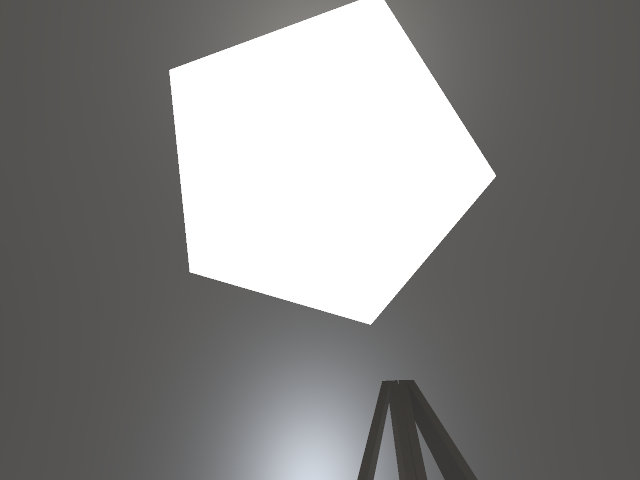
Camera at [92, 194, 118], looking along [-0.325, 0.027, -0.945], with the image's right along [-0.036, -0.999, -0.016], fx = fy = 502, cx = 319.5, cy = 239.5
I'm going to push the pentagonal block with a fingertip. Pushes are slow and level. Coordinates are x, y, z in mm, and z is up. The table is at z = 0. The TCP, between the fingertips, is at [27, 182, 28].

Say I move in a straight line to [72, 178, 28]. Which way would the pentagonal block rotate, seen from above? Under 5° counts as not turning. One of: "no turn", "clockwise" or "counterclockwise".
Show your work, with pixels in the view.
The push goes from [397, 390] to [421, 178].
In the view, it goes mostly up.
The center of mass is at [322, 153]. Projected to the push's height, it's at [321, 159].
The push's line passes right of the center of mass.
Pushing up, right of the center of mass, turns it counterclockwise.
Answer: counterclockwise
